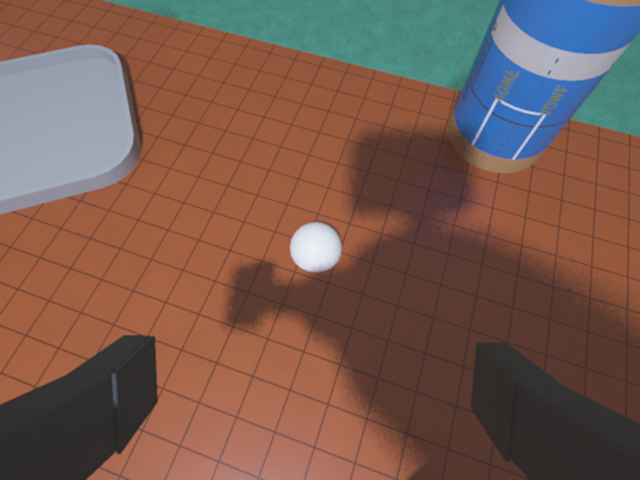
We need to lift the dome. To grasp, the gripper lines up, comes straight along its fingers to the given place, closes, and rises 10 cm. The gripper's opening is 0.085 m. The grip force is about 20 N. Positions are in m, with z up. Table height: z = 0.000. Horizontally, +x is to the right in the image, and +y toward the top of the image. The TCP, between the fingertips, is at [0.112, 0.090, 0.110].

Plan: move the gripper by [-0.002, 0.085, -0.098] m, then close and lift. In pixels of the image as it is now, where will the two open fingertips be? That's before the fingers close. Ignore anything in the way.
[238, 241] and [385, 244]

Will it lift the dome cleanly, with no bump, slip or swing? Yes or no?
No

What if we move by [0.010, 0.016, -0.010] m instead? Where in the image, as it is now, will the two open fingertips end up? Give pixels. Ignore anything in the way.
[209, 321] and [486, 327]

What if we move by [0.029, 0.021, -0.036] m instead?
[279, 327] and [508, 331]
